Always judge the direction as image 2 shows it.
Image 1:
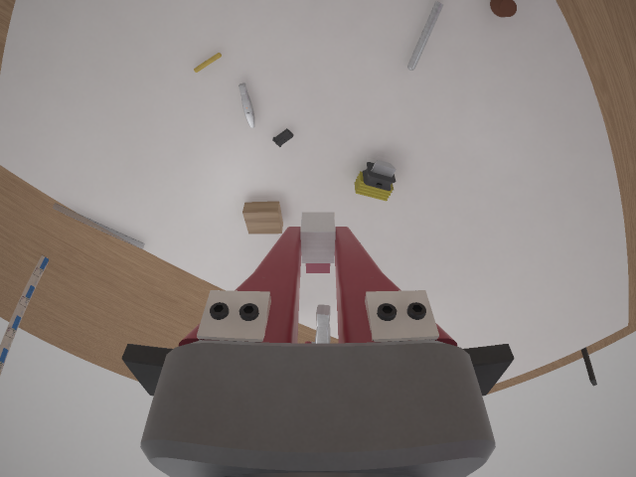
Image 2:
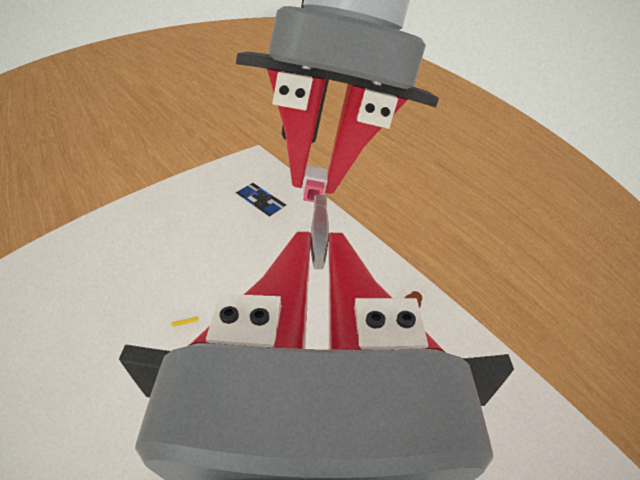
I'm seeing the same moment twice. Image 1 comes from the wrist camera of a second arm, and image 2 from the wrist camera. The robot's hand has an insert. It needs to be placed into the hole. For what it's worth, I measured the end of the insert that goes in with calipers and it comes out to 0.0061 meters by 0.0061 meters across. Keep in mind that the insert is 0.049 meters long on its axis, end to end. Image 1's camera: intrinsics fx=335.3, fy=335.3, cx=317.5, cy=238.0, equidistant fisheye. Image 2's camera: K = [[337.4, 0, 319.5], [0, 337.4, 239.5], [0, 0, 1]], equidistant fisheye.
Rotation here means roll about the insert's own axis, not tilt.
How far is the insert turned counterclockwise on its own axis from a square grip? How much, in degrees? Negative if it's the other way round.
-3
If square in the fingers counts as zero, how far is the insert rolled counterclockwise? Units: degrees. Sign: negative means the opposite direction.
-3
